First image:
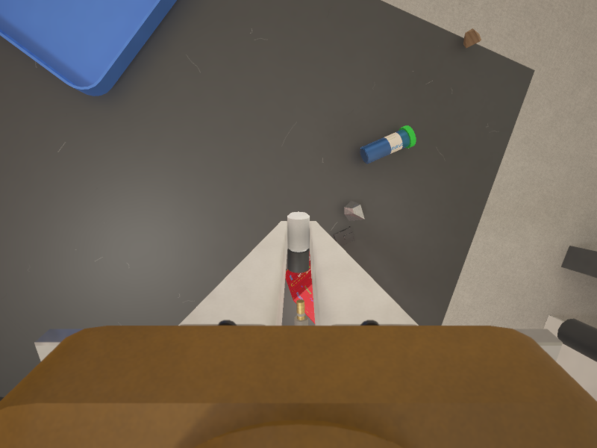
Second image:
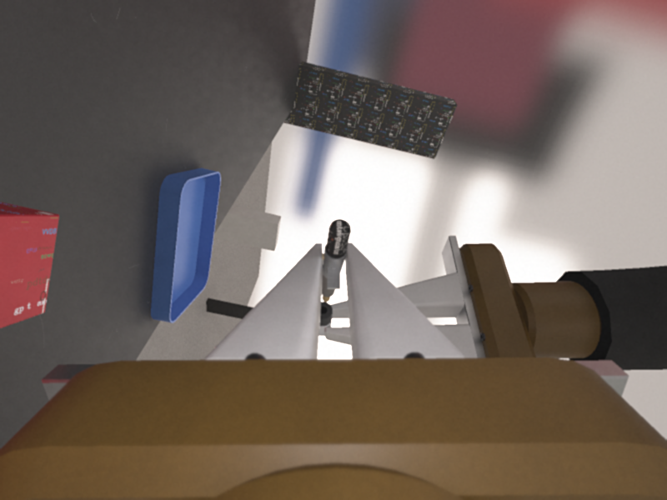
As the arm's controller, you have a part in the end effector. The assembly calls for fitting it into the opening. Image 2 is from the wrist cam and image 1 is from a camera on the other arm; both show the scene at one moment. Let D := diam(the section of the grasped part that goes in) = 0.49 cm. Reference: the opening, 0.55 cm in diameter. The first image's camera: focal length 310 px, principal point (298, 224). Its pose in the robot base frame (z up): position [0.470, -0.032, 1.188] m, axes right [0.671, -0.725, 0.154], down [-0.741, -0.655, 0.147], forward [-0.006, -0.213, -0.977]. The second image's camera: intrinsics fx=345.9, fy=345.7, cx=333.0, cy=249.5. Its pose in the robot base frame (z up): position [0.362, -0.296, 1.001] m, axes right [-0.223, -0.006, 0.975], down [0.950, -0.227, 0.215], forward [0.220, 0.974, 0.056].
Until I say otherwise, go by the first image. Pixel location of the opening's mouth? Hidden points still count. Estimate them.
(298, 268)
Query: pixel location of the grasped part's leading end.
(300, 301)
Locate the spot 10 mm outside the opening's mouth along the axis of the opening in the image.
(298, 284)
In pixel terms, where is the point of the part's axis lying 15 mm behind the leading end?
(301, 323)
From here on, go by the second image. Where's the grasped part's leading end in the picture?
(326, 298)
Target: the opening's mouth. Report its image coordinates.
(323, 310)
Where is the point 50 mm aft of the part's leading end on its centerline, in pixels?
(334, 256)
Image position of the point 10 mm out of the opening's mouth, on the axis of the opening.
(323, 303)
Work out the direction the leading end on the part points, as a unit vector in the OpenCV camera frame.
[-0.10, 0.52, 0.85]
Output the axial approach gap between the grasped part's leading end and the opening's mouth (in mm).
20.3 mm
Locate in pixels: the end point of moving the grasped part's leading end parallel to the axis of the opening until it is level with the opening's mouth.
(325, 311)
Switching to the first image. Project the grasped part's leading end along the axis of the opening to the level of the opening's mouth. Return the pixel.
(300, 269)
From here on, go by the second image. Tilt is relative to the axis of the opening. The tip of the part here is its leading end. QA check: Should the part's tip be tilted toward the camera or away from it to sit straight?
The tip should be tilted 2° toward the camera.
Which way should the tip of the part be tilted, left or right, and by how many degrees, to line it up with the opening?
Right, 4 degrees
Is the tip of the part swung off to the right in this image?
No.
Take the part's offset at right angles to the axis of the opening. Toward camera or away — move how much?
1.1 mm away from the camera.
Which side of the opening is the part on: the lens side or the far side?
the lens side
